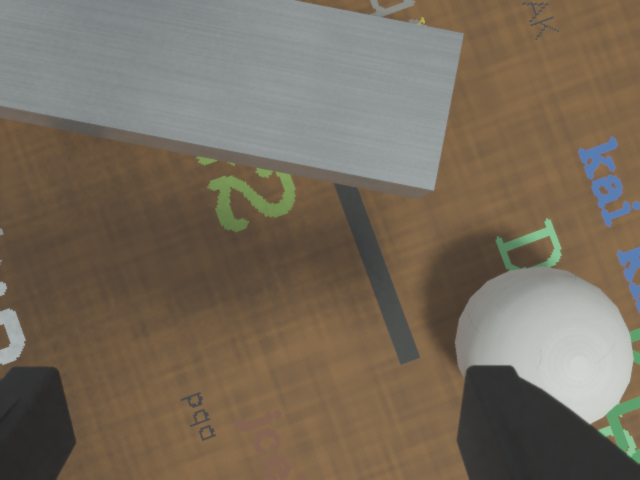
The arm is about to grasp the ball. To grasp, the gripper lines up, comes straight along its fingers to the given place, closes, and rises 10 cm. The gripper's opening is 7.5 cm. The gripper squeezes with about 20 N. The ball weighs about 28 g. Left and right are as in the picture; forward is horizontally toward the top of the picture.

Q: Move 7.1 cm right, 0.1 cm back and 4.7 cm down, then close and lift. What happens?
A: It's held firmly, and lifts cleanly.

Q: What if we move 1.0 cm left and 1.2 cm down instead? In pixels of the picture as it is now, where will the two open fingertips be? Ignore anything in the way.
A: [48, 389] and [398, 388]
